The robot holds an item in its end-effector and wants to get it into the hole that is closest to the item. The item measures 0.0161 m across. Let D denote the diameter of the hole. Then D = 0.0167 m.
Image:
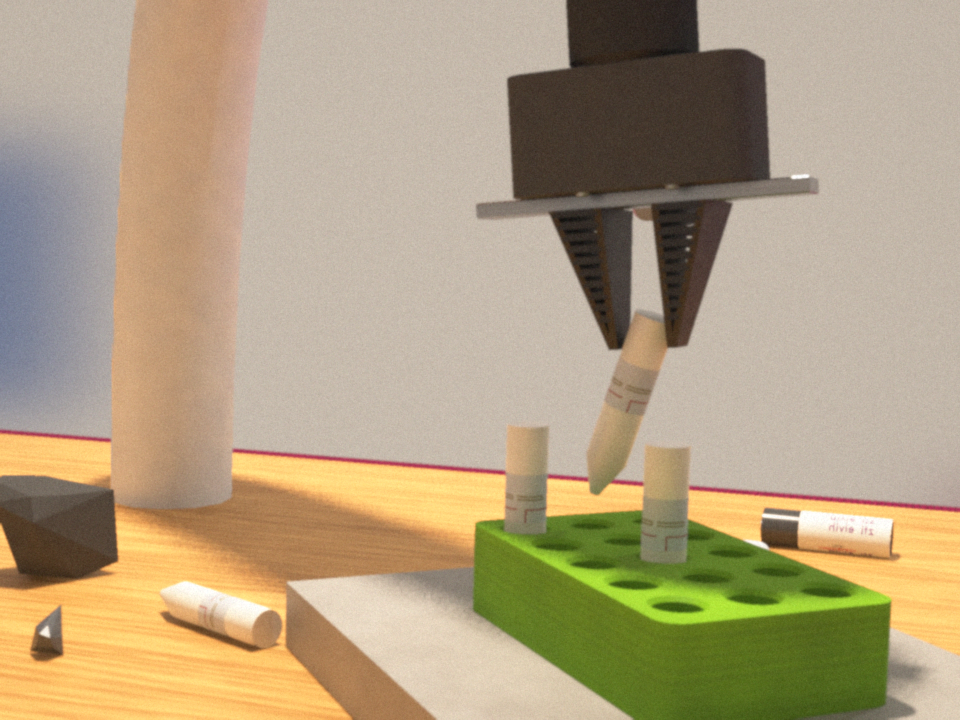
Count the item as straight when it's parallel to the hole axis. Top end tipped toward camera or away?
toward
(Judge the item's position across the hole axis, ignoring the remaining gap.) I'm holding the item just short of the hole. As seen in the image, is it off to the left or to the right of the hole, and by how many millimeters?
To the right, 1.3 mm
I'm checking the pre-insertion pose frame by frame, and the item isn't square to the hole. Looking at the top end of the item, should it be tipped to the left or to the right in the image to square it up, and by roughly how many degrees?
To the left, about 16°
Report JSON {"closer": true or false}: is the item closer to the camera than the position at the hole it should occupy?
{"closer": true}
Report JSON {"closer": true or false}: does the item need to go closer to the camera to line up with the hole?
{"closer": false}
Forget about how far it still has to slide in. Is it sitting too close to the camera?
Yes
